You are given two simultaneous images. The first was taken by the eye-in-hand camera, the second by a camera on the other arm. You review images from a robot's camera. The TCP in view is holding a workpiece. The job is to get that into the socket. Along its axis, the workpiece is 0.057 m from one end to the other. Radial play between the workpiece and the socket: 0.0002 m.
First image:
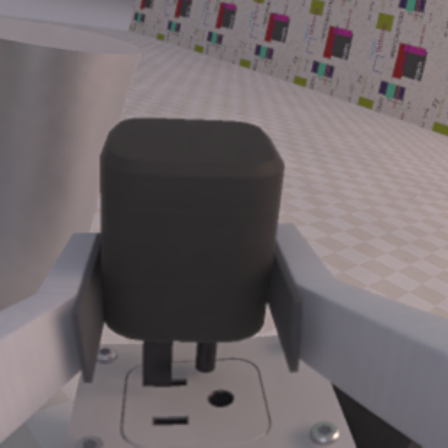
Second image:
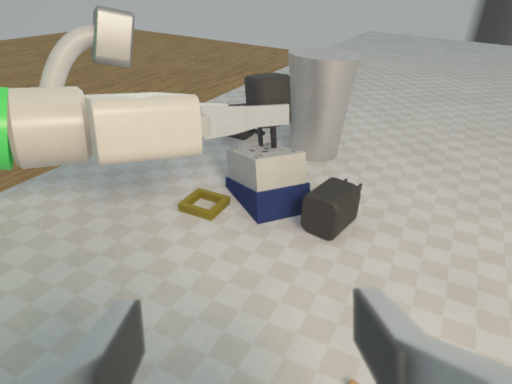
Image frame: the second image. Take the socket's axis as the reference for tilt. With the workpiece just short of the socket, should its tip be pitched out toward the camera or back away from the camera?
Out toward the camera
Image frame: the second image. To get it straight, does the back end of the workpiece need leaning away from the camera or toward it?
Away from the camera
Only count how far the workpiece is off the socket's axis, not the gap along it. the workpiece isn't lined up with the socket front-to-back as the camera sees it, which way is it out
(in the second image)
back, away from the camera
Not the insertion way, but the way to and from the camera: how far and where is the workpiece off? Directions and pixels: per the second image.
7 mm too far from the camera
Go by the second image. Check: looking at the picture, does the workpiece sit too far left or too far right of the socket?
Too far right
